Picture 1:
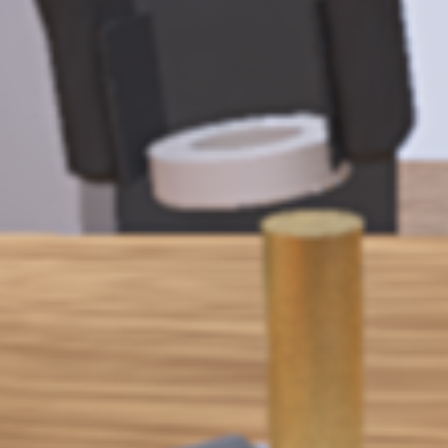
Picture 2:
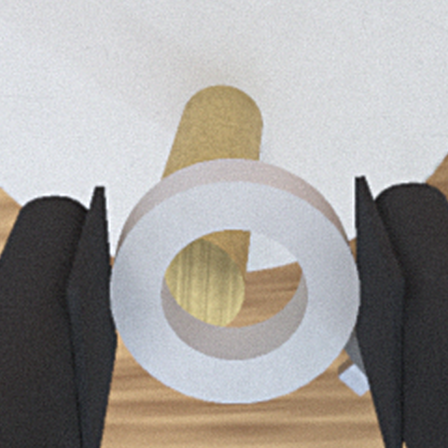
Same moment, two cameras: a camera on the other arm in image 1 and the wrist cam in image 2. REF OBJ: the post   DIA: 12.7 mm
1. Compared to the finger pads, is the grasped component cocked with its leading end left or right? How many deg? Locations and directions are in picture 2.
0 degrees
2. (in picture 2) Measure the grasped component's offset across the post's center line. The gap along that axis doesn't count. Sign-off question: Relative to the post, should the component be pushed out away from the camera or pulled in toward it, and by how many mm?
Out away from the camera, 7.7 mm
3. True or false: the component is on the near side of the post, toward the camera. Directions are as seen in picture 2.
True
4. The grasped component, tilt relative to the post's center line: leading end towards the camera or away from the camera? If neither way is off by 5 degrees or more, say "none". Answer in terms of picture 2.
none
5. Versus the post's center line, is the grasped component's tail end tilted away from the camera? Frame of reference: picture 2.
no
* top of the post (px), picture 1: x=312, y=223
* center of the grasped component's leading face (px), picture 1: x=252, y=182
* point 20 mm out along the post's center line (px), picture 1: x=308, y=64
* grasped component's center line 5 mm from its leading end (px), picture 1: x=247, y=142
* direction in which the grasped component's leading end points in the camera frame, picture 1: [0.13, 0.98, 0.14]
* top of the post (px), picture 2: x=186, y=287
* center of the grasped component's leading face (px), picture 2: x=232, y=266
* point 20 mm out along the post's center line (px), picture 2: x=159, y=412
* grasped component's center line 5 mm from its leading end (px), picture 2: x=234, y=293
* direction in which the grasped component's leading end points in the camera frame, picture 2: [0.03, -0.26, 0.96]
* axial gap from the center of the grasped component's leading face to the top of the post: 6.5 mm
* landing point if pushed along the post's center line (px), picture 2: x=237, y=233
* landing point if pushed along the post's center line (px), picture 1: x=254, y=235
